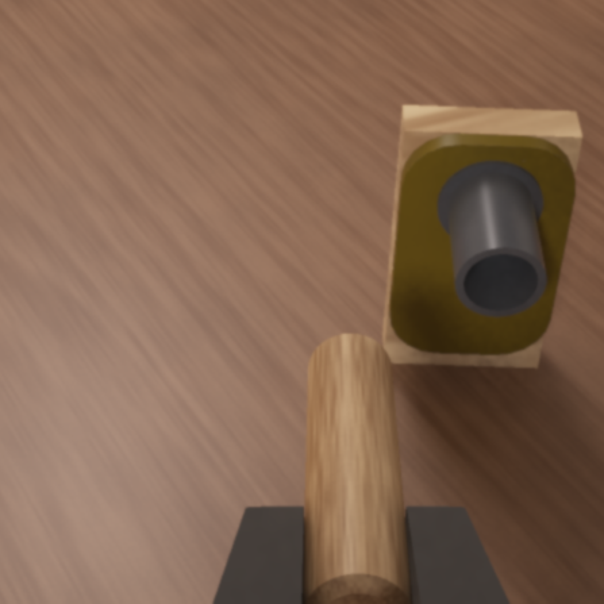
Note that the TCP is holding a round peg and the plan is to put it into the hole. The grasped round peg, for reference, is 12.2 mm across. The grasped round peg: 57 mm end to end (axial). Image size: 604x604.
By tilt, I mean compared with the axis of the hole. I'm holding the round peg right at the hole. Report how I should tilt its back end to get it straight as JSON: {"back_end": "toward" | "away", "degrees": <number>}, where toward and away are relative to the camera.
{"back_end": "away", "degrees": 14}

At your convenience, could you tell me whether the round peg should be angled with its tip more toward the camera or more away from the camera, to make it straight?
Toward

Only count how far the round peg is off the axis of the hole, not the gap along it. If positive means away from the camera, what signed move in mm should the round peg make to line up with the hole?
+26.0 mm

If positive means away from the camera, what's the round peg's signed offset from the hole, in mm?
-26.0 mm

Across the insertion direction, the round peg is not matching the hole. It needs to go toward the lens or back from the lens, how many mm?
Back from the lens, 26.0 mm.

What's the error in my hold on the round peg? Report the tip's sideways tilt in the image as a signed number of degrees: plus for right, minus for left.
-2°

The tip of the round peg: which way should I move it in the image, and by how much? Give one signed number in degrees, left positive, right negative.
-2°

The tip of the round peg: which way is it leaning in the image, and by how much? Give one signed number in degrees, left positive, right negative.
2°

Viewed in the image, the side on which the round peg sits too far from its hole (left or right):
Left

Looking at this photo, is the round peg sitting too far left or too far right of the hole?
It's sitting too far left.
